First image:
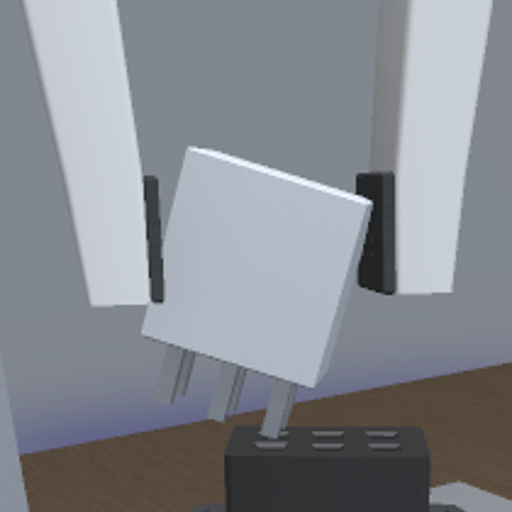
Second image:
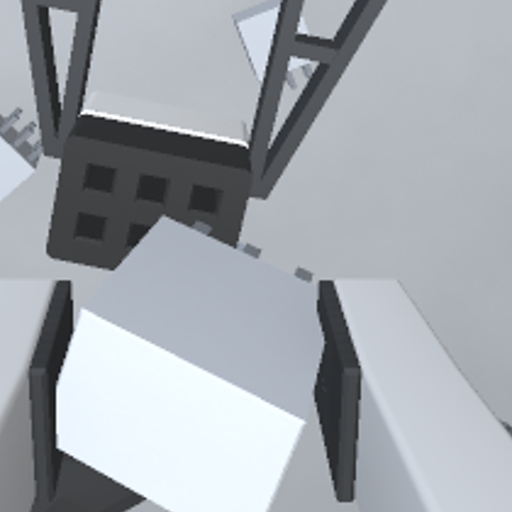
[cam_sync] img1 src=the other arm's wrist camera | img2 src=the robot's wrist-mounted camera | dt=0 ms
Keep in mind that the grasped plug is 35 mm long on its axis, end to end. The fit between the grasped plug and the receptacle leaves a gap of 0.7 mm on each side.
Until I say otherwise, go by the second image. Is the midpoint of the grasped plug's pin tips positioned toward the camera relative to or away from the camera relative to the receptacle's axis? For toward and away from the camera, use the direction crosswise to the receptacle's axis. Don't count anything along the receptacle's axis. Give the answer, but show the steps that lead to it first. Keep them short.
The second image: tip at (242, 276), receptacle at (147, 215)
The first image: tip at (221, 413), receptacle at (327, 440)
Let g be the gap along the axis, d the offset away from the second image's camera, and s the offset to the right in the second image
s ≈ 14.6 mm
In the second image it looks 6.1 mm out along the axis: 0.45 g + 0.88 d - 0.13 s = 6.1
In the first image it looks 3.8 mm out along the axis: 0.98 g + 0.21 d - 0.03 s = 3.8
Solving: g = 2.7 mm, d = 7.7 mm
Final answer: away
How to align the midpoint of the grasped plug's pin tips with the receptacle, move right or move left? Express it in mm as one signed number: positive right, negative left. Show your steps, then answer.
Tip at (242, 276), receptacle at (147, 215)
Gap along the axis ≈ 2.8 mm
Pushed straight in, it lands at (242, 266)
Its miss has a component of 96.8 px right
Scale that way ≈ 6.64 px/mm
Offset = 96.8 / 6.64 = 14.6 mm
Final answer: -14.6
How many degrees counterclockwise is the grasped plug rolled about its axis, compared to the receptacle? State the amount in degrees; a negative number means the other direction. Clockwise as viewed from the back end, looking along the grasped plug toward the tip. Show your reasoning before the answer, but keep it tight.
Across its tip, its midline runs from (186, 250) to (301, 304)
Matched to the receptacle, that would run from (184, 256) to (303, 297)
So it's rolled about 6° clockwise
Final answer: -6
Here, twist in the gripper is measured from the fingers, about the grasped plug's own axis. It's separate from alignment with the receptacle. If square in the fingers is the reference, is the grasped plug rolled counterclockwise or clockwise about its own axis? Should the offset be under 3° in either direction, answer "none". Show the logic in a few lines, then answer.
Across its tip, its midline runs from (186, 250) to (301, 304)
Square in the fingers, that would run from (183, 268) to (304, 285)
So it's rolled about 19° clockwise
Final answer: clockwise
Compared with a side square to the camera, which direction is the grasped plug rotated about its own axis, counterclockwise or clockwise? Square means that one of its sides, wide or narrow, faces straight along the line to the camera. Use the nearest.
counterclockwise
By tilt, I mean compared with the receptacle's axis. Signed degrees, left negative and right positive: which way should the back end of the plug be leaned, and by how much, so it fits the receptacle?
+16°
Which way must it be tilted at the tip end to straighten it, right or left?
left
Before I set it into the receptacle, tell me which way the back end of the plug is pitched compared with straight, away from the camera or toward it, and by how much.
Toward the camera by 3°
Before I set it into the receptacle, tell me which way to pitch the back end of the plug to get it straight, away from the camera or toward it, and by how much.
Away from the camera by 3°
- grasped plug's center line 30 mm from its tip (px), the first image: (276, 212)
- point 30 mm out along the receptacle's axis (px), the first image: (328, 226)
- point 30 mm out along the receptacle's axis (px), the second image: (123, 340)
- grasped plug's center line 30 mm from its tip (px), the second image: (179, 401)
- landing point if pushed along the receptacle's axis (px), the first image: (222, 432)
